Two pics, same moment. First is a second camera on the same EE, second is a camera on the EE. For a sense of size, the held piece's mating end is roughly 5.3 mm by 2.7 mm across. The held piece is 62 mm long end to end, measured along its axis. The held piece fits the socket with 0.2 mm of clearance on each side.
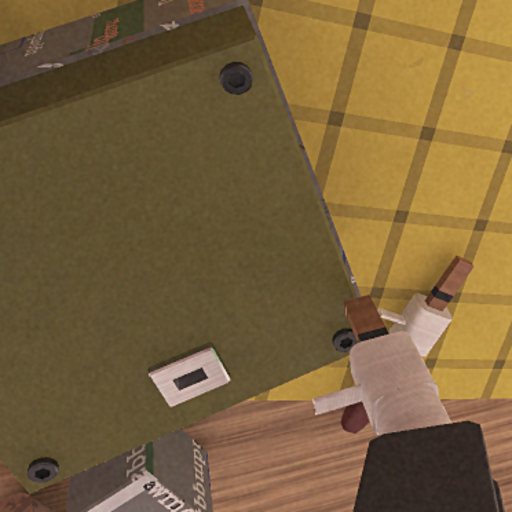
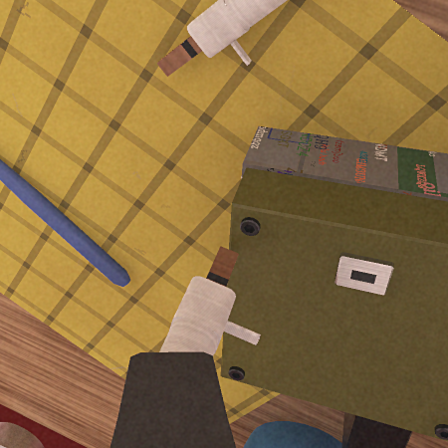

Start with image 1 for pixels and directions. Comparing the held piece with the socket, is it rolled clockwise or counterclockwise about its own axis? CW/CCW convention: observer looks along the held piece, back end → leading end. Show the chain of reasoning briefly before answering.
Across its leading end, its midline runs from (343, 306) to (370, 299)
Matched to the socket, that would run from (344, 308) to (369, 297)
So it's rolled about 12° clockwise
=> clockwise
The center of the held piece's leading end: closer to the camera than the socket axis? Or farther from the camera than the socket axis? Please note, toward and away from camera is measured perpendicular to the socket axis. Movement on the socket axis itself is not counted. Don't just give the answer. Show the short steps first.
Image 1: leading end at (357, 302), socket at (190, 379)
Image 2: leading end at (228, 253), socket at (363, 276)
Let g be the gap along the axis, d the offset away from image 1's camera, and s the offset to the right in image 1
s ≈ 33.9 mm
In image 1 it looks -9.4 mm out along the axis: 0.66 g + 0.74 d - 0.13 s = -9.4
In image 2 it looks -2.3 mm out along the axis: 0.67 g - 0.71 d - 0.22 s = -2.3
Solving: g = 0.3 mm, d = -7.0 mm
=> closer
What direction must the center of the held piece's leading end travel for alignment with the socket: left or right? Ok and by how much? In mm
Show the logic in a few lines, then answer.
Leading end at (357, 302), socket at (190, 379)
Gap along the axis ≈ 0.2 mm
Pushed straight in, it lands at (356, 302)
Its miss has a component of 179.7 px right
Scale that way ≈ 5.31 px/mm
Offset = 179.7 / 5.31 = 33.8 mm
=> 33.8 mm left
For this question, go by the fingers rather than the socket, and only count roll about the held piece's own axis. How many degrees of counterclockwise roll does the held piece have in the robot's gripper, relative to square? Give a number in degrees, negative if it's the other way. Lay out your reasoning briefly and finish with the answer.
Across its leading end, its midline runs from (343, 306) to (370, 299)
Square in the fingers, that would run from (344, 308) to (369, 297)
So it's rolled about 12° clockwise
=> -12
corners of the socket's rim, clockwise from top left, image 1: (172, 379), (202, 367), (208, 378), (179, 390)
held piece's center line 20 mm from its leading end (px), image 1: (387, 369)
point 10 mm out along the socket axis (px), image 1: (193, 416)
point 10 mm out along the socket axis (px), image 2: (361, 305)
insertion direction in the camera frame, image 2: [0.33, -0.51, 0.79]
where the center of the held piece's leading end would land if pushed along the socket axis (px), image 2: (228, 252)
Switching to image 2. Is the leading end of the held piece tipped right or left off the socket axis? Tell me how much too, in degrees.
1° right
